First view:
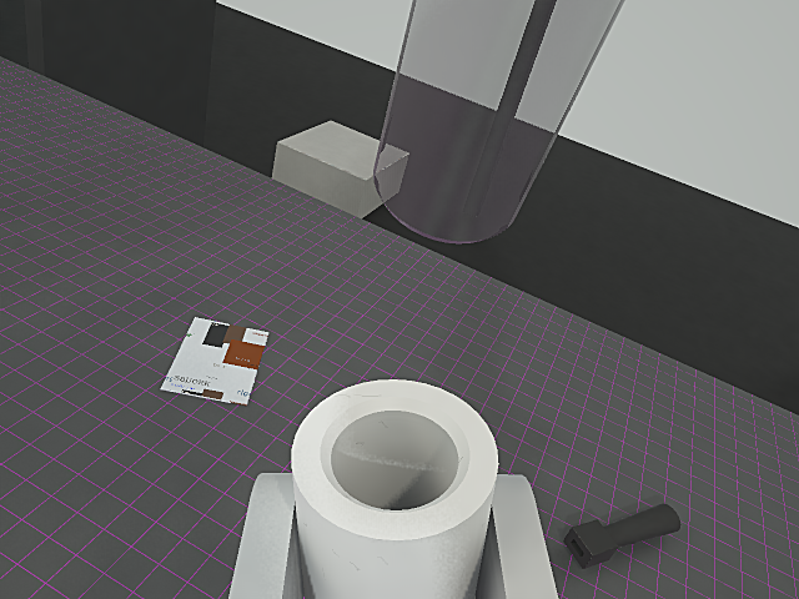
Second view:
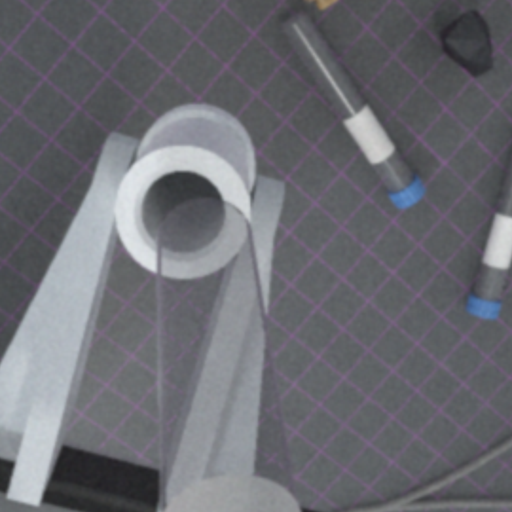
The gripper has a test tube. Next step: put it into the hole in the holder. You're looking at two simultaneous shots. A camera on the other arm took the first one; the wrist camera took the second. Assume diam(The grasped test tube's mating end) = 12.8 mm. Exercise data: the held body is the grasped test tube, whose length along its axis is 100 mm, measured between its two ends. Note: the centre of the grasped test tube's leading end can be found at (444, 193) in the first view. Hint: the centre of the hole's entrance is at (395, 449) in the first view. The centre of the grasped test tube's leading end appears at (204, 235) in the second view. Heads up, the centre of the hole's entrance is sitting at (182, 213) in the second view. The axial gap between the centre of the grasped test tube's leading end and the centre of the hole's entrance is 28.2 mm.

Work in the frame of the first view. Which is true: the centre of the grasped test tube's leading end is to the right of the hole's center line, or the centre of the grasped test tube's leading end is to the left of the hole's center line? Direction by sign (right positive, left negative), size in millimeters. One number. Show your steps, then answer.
Tip at (444, 193), hole at (395, 449)
Gap along the axis ≈ 28.2 mm
Pushed straight in, it lands at (426, 423)
Its miss has a component of 29.3 px right
Scale that way ≈ 9.19 px/mm
Offset = 29.3 / 9.19 = 3.2 mm
So: 3.2
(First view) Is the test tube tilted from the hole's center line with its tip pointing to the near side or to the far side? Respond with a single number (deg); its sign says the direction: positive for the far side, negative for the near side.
17
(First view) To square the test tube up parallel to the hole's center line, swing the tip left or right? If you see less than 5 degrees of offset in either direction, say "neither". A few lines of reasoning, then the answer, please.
Tip at (444, 193)
10 mm back along its center line: (479, 95)
If it were straight, that would be at (453, 74)
The difference has a component of 25.8 px right
At about 13.32 px/mm, that's 25.8 / 13.32 = 1.9 mm
Its back end leans asin(1.9 / 10) = 11° that way, so its tip points left
So: Right
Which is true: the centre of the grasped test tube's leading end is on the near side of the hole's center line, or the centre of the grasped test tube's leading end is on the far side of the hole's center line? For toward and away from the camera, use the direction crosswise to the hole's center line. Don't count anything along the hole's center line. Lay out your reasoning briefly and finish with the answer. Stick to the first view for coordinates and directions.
Tip at (444, 193), hole at (395, 449)
Gap along the axis ≈ 28.2 mm
Pushed straight in, it lands at (426, 423)
Its miss has a component of 27.8 px to the far side
Scale that way ≈ 6.9 px/mm
Offset = 27.8 / 6.9 = 4.0 mm
So: Far side
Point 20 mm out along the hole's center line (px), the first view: (401, 295)
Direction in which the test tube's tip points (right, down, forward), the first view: [-0.21, 0.59, 0.78]
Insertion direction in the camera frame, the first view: [-0.03, 0.82, 0.58]
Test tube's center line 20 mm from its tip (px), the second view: (212, 326)
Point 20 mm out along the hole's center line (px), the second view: (175, 240)
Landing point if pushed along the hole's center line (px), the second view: (210, 197)
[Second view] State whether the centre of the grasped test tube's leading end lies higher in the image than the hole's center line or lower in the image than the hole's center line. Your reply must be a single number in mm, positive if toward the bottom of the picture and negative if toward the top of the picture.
-2.6
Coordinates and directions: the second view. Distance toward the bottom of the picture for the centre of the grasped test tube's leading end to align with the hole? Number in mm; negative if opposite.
2.6
